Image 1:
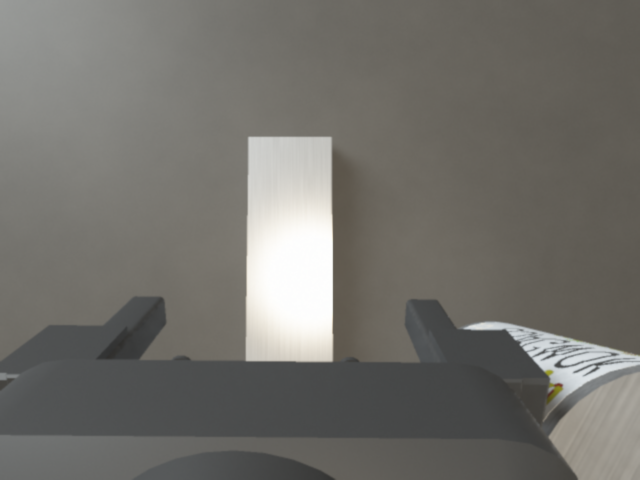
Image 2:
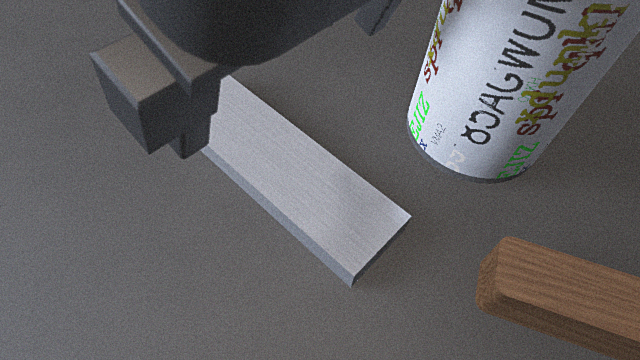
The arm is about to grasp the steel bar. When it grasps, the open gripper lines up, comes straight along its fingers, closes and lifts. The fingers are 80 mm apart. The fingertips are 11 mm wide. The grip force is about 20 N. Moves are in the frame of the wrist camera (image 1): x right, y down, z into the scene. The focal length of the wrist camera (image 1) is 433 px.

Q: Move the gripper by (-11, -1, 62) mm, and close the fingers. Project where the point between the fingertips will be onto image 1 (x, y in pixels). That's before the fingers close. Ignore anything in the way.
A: (272, 287)

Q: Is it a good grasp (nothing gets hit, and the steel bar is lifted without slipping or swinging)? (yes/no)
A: yes

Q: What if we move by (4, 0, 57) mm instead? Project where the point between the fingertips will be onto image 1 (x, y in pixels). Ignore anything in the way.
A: (304, 290)

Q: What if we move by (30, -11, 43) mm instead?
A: (363, 268)

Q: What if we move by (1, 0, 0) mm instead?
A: (290, 309)

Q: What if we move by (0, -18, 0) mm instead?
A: (286, 256)

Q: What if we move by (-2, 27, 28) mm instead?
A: (285, 366)

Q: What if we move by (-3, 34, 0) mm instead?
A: (275, 410)

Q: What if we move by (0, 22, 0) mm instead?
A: (286, 376)
